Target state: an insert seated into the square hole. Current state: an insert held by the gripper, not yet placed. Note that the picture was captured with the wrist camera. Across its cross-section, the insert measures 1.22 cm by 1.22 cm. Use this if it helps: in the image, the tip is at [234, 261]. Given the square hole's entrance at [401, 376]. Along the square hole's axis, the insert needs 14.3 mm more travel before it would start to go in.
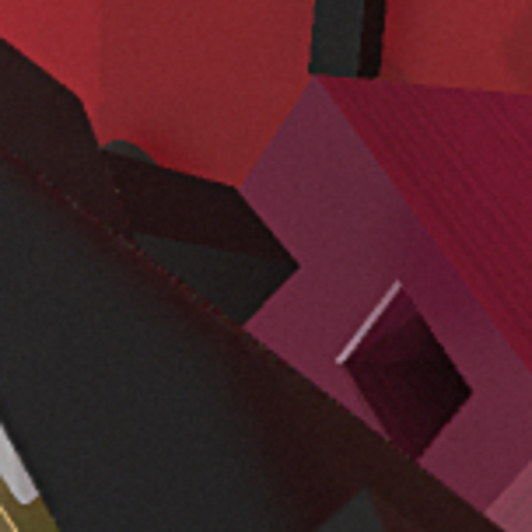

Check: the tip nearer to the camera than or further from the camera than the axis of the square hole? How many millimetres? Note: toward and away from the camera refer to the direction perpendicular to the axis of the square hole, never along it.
further, 10.3 mm
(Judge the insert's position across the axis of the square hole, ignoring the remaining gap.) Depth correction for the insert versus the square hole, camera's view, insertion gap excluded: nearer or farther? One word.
nearer
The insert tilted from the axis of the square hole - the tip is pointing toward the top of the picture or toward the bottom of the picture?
down
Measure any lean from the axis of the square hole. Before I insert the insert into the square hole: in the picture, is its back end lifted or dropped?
Lifted
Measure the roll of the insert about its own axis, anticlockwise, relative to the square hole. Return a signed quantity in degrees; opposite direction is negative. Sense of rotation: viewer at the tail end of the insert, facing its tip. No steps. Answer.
3
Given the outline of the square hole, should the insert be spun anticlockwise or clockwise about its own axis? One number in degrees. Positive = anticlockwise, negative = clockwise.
-3
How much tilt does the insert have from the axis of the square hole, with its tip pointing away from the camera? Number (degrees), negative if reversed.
24
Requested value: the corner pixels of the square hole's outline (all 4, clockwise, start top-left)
[398, 285], [470, 392], [404, 470], [339, 362]
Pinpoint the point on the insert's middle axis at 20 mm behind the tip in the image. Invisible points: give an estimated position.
[151, 244]
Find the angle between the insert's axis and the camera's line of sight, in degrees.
27 degrees
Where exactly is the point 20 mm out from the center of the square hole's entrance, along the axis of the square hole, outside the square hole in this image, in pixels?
[265, 380]
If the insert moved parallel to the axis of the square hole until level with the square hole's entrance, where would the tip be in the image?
[325, 263]
